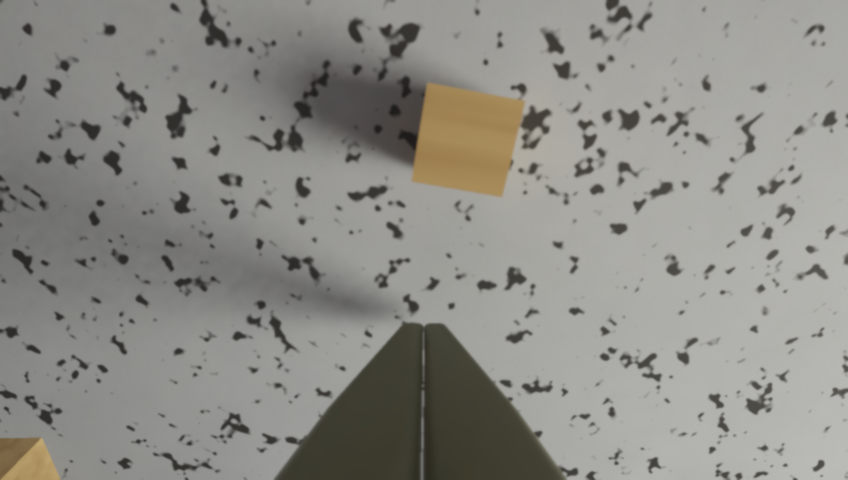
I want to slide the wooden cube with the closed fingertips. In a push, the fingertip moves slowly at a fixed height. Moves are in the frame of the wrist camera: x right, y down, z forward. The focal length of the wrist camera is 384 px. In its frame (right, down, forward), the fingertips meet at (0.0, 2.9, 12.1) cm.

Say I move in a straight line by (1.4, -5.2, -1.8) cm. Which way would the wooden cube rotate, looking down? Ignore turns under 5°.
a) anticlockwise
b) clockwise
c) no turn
a

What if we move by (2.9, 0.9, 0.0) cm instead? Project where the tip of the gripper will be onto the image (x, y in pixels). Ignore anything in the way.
(516, 361)
